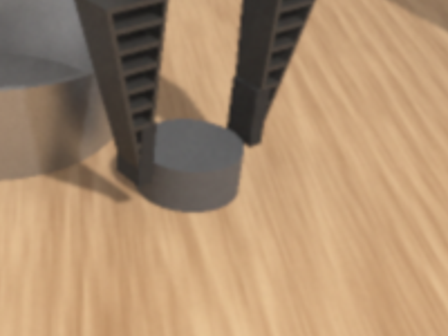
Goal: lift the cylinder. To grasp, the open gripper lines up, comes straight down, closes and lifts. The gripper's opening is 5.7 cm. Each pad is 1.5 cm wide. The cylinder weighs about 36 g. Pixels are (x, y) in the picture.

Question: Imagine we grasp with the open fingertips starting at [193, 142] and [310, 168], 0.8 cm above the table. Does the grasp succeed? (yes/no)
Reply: no
